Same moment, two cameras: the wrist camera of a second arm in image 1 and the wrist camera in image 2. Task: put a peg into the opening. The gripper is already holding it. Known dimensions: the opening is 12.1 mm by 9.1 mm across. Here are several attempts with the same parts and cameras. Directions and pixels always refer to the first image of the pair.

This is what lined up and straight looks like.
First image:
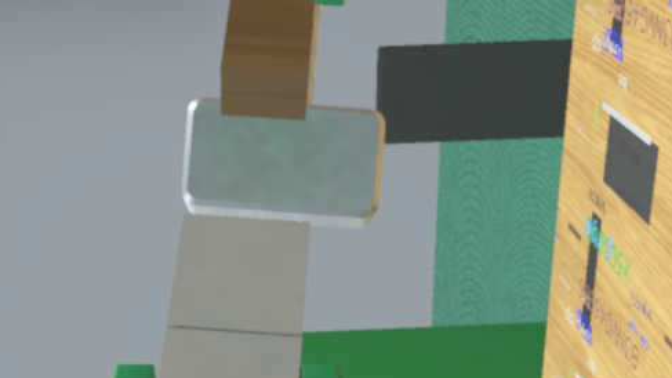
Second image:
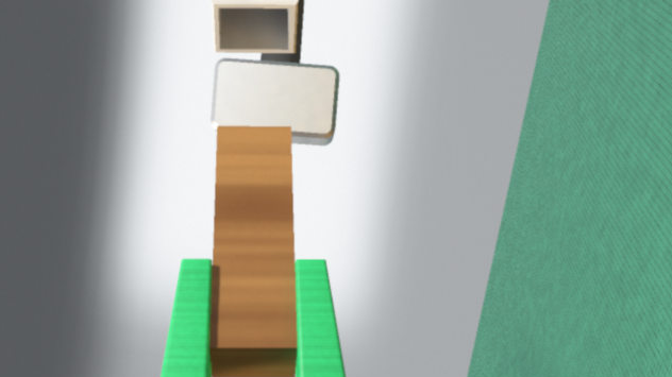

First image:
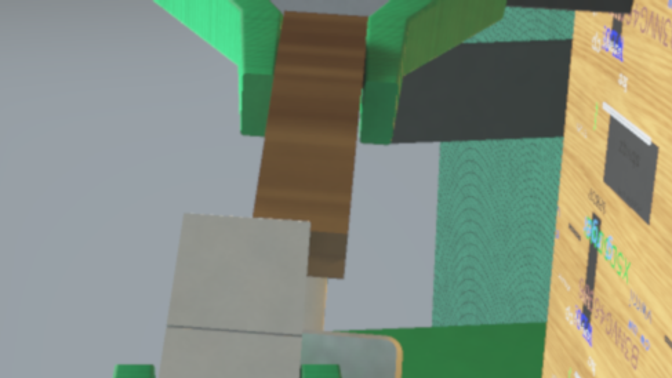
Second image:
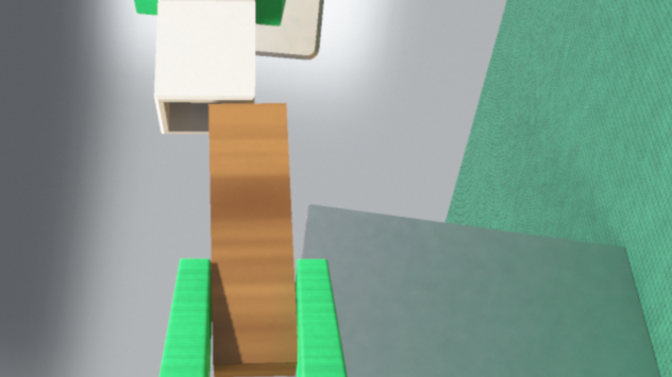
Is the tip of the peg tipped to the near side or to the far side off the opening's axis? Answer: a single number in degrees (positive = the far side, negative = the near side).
0
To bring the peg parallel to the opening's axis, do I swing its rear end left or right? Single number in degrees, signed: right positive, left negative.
-2
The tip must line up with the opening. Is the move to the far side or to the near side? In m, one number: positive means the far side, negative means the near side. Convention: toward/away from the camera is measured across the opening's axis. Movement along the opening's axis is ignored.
-0.0005
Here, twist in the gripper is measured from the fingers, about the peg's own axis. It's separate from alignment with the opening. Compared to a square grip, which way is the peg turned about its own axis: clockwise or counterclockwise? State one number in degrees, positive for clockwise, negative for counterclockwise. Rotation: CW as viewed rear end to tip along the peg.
+1
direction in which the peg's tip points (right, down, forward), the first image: [-0.13, 0.81, -0.57]
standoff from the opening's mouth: 0.0003 m

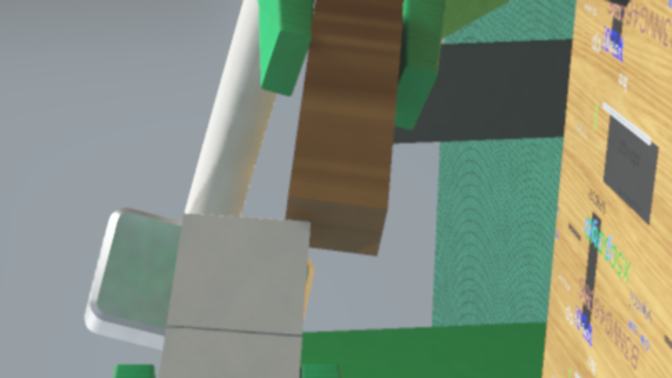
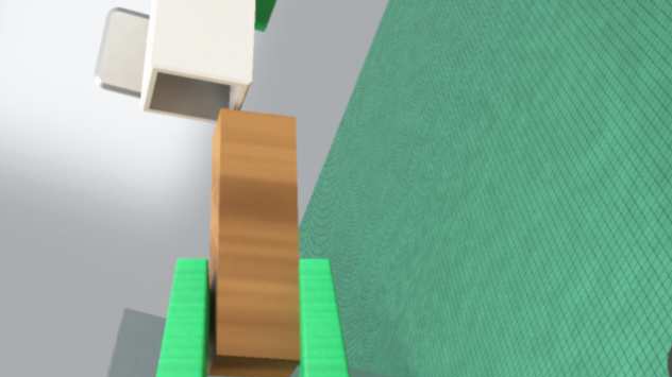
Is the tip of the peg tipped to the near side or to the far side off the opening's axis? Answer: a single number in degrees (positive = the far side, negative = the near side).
0
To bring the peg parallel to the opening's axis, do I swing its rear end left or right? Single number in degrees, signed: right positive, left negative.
-2
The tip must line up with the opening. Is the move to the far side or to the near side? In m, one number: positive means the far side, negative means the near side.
+0.0044
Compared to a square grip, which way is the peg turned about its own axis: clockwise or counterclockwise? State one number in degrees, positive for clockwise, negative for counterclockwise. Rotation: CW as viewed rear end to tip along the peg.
+11
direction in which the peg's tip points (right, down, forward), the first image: [-0.13, 0.81, -0.57]
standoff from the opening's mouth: 0.0004 m
